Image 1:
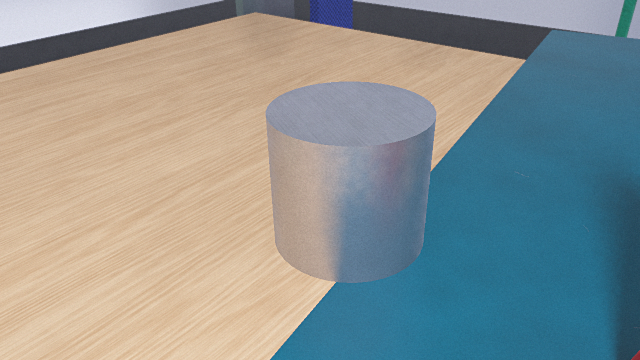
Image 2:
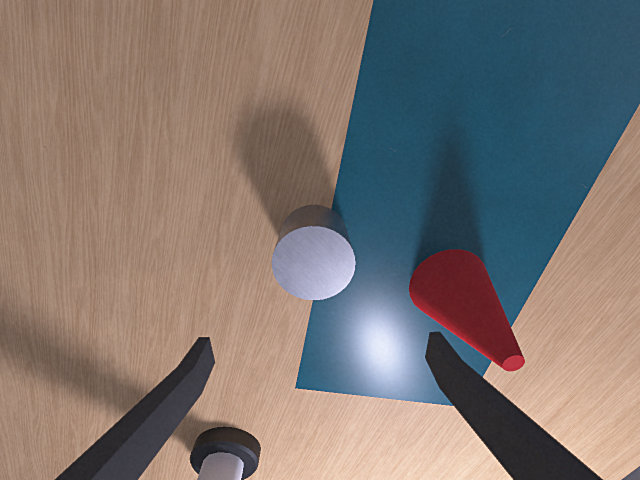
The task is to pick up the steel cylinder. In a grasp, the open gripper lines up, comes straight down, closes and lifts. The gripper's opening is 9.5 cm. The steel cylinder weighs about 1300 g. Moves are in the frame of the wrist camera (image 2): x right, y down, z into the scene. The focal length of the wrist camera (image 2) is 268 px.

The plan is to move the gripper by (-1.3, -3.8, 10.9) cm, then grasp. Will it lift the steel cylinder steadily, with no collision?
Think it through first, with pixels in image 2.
Open fingertips: (248, 252) and (360, 250)
Their height above the table: 2.4 cm
Way in: clear.
The fingers overlap it by 3.1 cm from their tips.
Width at the pads: 6.1 cm
Once gripped, the pads press on it head-on.
Weight: about 1300 g
Center of mass: (313, 249), 0.3 cm horizontally from the middle of where it's gripped
The pads can hold that.
Answer: Yes.

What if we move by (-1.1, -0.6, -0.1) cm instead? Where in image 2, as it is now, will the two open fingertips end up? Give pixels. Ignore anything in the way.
(186, 337) and (402, 332)

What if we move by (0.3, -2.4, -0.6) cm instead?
(212, 298) and (439, 293)

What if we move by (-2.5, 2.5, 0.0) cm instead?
(156, 405) and (371, 400)

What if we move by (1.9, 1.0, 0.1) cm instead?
(256, 372) and (470, 367)
